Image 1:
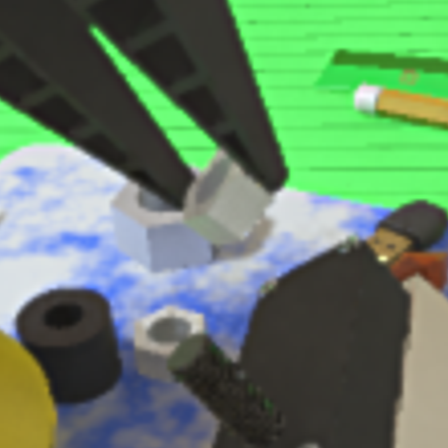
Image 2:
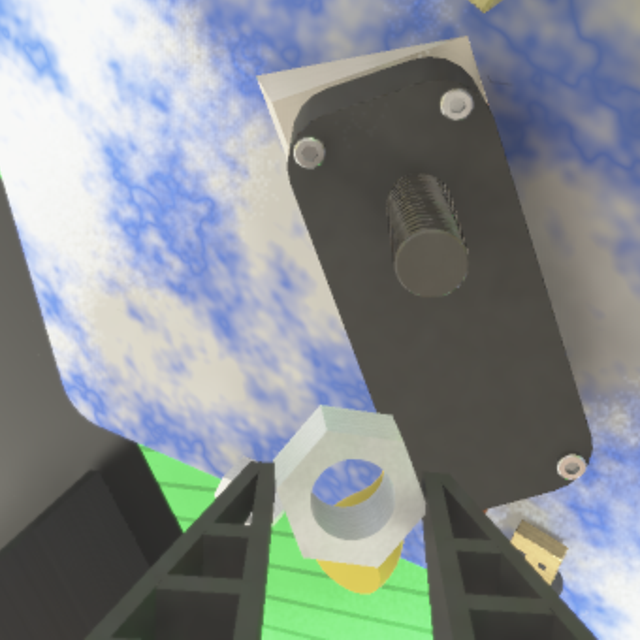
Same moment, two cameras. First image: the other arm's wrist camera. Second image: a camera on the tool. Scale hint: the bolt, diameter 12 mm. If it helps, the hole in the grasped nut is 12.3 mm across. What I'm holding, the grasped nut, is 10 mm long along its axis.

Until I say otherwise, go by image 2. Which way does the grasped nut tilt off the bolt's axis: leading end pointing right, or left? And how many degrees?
8 deg left
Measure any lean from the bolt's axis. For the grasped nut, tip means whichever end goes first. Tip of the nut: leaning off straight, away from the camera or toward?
Away
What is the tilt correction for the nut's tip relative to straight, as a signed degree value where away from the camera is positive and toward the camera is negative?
-10°
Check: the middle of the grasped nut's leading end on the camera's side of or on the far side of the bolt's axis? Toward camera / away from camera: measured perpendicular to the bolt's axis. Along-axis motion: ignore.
Far side
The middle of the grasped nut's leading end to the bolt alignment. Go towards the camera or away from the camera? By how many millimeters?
27.3 mm towards
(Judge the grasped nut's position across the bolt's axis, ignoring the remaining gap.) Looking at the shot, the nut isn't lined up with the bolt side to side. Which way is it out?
Left
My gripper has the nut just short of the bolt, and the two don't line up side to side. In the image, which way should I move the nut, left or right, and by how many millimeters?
Right, 16.1 mm
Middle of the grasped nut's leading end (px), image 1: (248, 206)
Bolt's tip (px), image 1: (186, 350)
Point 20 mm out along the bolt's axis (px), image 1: (124, 286)
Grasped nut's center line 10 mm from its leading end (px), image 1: (213, 181)
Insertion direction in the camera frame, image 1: [0.62, 0.66, 0.42]
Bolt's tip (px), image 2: (432, 264)
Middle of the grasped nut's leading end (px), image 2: (344, 469)
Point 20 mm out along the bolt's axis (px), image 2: (444, 324)
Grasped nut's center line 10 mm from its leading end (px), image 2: (352, 499)
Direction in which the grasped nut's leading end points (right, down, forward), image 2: [-0.07, -0.14, 0.99]
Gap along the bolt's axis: 12.0 mm
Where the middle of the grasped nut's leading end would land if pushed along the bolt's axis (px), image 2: (344, 425)
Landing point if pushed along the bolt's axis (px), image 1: (282, 245)
